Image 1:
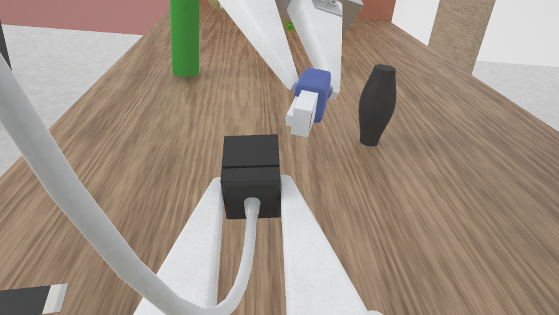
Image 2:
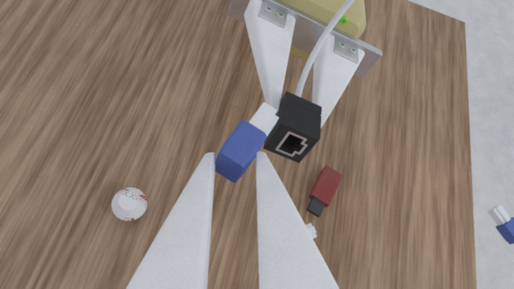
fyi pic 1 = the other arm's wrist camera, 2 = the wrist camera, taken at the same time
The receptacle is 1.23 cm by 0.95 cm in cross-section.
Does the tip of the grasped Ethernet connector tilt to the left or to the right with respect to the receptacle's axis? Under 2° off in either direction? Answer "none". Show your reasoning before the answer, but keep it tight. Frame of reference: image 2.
Tip at x=266, y=113
30 mm back along its center line: x=232, y=161
If it were straight, that would be at x=256, y=166
The difference has a component of 25.1 px to the left
At about 2.6 px/mm, that's 25.1 / 2.6 = 9.7 mm
Its rear end leans asin(9.7 / 30) = 19° that way, so its tip points to the right
So: Right

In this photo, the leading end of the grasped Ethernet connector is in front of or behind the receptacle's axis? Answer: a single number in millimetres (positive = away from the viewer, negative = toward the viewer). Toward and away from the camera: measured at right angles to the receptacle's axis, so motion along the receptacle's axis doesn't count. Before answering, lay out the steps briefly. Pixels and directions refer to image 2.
Image 2: tip at x=266, y=113, receptacle at x=290, y=144
Image 1: tip at x=300, y=123, receptacle at x=252, y=154
Let g be the gap along the axis, d the offset away from image 2's camera, and s the offset to the right in image 2
s ≈ -12.9 mm
In image 2 it looks -11.9 mm out along the axis: 0.73 g + 0.68 d + 0.03 s = -11.9
In image 1 it looks 11.7 mm out along the axis: 0.7 g - 0.69 d + 0.19 s = 11.7
Solving: g = 1.7 mm, d = -18.8 mm
So: -18.8

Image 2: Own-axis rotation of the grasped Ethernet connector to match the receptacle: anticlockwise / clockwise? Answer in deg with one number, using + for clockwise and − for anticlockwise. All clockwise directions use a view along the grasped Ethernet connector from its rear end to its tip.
4

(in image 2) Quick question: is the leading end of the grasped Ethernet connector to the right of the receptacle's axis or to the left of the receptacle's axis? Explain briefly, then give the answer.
Tip at x=266, y=113, receptacle at x=290, y=144
Gap along the axis ≈ 1.8 mm
Pushed straight in, it lands at x=267, y=111
Its miss has a component of 28.4 px to the left
Scale that way ≈ 2.21 px/mm
Offset = 28.4 / 2.21 = 12.9 mm
So: Left

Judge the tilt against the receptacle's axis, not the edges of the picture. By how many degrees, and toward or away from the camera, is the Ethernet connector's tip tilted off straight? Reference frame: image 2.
3 degrees, toward the camera.

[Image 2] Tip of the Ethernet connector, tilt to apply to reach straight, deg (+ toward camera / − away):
-3°

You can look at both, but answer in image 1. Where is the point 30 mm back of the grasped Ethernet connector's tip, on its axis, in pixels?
x=315, y=88

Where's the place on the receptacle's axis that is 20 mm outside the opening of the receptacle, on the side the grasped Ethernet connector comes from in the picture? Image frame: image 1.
x=253, y=121

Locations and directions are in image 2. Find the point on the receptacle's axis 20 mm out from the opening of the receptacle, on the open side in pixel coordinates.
x=286, y=177

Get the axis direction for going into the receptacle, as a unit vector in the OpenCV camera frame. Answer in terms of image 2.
[0.15, -0.72, 0.67]

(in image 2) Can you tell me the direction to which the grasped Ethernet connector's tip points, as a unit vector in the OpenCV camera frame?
[0.46, -0.67, 0.58]

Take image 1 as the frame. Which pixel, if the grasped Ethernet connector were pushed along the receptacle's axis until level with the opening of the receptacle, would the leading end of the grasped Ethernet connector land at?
x=300, y=126
